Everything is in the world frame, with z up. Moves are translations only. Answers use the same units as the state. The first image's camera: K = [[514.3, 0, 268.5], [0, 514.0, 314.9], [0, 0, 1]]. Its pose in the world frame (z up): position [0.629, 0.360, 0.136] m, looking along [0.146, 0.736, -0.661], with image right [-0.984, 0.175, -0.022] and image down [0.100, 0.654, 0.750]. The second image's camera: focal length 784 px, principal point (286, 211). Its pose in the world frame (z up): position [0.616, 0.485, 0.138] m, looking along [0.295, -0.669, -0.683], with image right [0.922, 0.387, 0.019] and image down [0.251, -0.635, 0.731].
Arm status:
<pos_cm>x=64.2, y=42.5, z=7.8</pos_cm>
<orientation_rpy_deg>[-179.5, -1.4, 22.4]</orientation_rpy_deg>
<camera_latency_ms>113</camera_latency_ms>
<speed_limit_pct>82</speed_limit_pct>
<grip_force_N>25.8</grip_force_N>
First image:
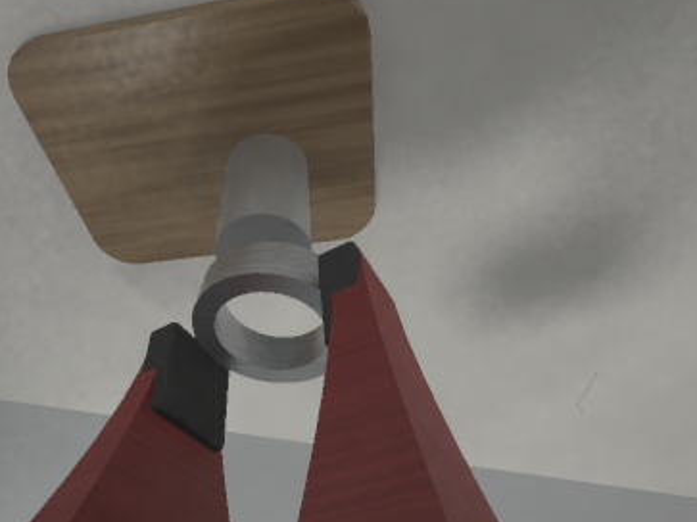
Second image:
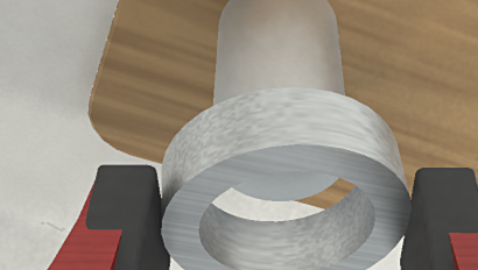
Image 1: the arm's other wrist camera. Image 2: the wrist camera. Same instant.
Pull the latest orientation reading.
[-179.5, -1.4, 22.4]
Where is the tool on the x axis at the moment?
64.2
